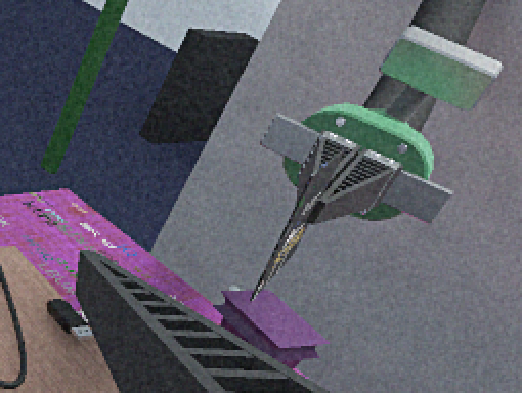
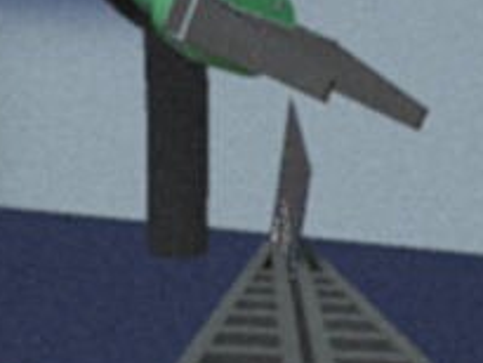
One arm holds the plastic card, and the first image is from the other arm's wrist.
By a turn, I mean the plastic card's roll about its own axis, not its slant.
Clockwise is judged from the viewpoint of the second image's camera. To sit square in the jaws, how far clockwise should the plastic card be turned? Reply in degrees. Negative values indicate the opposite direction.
-5
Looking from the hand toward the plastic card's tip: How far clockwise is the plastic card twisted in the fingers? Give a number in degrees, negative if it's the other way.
5
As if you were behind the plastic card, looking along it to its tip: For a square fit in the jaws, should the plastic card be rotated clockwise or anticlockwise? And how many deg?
Anticlockwise, 5 deg
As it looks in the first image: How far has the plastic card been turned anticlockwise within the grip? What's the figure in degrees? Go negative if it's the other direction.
5
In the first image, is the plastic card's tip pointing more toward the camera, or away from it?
Toward
